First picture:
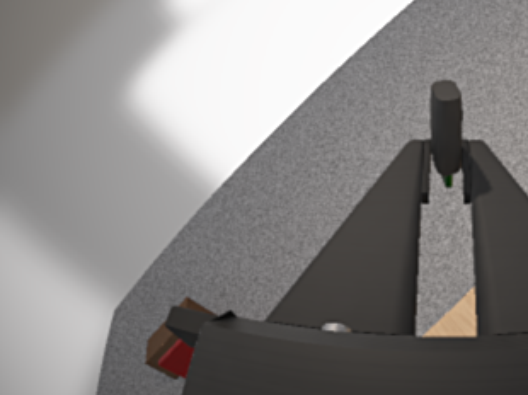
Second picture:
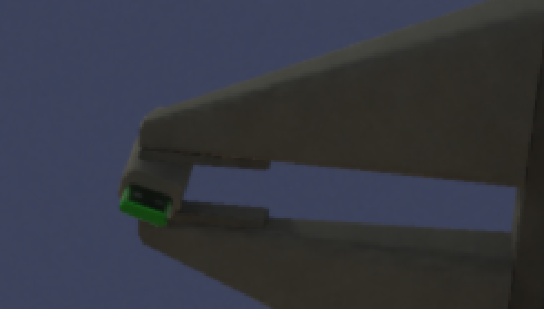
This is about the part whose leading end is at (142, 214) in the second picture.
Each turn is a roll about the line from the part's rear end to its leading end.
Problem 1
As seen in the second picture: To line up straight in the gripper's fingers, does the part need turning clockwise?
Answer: no

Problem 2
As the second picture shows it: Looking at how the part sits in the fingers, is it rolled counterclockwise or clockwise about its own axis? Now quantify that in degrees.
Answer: clockwise, 16.5°

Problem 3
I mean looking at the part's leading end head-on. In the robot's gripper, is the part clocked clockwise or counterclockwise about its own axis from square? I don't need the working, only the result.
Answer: clockwise

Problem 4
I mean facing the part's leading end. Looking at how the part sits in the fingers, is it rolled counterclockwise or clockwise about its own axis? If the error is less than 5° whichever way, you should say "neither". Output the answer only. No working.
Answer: clockwise
